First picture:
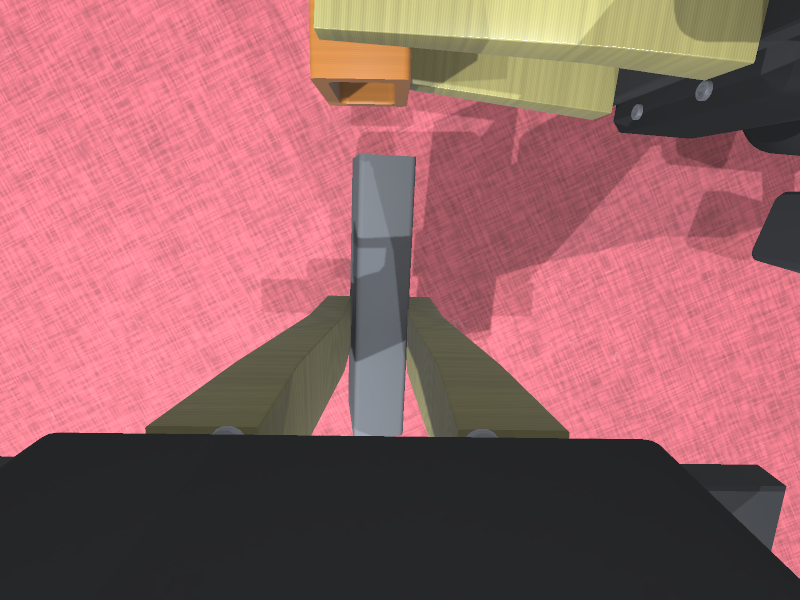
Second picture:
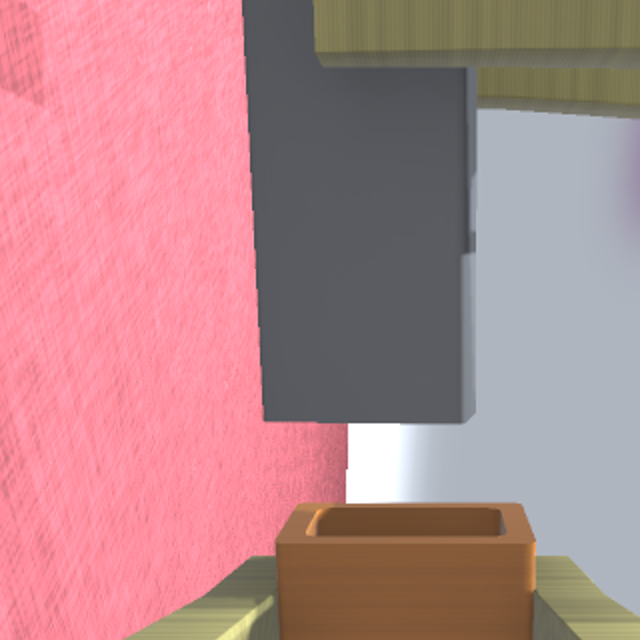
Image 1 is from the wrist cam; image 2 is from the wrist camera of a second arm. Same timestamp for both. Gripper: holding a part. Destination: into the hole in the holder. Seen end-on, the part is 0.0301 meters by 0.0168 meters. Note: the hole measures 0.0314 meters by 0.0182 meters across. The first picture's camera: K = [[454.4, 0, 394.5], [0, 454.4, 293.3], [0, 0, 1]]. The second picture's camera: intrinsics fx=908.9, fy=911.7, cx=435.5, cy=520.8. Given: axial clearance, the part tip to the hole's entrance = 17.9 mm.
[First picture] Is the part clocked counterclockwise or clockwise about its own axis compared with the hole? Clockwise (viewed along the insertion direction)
clockwise
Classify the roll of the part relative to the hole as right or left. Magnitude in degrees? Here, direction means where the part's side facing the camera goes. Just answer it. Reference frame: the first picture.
right, 9.0°
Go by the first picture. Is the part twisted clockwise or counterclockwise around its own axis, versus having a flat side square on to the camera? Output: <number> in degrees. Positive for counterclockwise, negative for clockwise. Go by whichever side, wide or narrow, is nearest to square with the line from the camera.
-7.5
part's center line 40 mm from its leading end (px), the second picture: (366, 135)
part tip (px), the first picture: (381, 157)
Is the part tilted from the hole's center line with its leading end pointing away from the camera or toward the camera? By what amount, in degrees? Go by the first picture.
toward, 0.5°
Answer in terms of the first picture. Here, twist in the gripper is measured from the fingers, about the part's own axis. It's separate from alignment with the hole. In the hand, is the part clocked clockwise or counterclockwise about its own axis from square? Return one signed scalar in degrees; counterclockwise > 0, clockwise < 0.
-9.0
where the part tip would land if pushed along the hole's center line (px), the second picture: (375, 529)
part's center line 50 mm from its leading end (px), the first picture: (377, 308)
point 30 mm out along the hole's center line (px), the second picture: (406, 333)
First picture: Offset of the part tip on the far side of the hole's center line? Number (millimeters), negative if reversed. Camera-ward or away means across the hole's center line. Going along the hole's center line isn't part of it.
5
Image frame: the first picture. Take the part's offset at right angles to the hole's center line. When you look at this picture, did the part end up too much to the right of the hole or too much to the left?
right
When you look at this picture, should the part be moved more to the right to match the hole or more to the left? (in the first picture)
left
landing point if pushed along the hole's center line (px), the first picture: (382, 98)
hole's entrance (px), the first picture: (364, 94)
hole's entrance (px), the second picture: (407, 521)
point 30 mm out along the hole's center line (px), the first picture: (364, 196)
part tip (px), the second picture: (373, 416)
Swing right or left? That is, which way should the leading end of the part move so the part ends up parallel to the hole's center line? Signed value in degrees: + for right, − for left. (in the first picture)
-1.4
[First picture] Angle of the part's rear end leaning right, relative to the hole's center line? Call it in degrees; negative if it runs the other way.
-1.4
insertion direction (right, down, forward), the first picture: [0.01, -0.97, -0.22]
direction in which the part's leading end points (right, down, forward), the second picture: [0.01, 0.97, 0.23]
